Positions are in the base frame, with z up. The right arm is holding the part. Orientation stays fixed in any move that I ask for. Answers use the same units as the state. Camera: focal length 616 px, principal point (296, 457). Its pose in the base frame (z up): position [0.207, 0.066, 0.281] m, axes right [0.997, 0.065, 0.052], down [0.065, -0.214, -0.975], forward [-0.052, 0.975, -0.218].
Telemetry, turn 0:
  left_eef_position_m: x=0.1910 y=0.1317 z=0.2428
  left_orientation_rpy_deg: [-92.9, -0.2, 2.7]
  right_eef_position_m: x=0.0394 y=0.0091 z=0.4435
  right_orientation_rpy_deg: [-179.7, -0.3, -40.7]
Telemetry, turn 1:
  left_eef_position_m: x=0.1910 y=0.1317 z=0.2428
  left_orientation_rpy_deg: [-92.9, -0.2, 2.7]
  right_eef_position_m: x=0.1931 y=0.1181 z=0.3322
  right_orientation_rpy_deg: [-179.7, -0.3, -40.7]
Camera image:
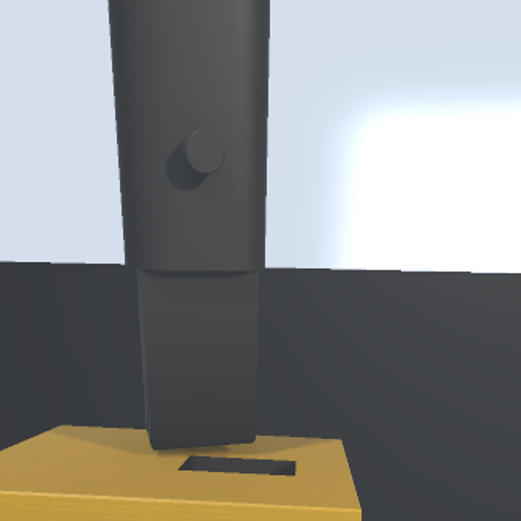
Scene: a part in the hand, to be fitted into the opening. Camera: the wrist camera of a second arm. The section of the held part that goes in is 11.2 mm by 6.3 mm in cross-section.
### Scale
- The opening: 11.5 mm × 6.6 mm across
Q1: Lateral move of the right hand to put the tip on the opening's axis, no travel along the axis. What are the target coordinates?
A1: x=0.1985 y=0.1125 z=0.3322
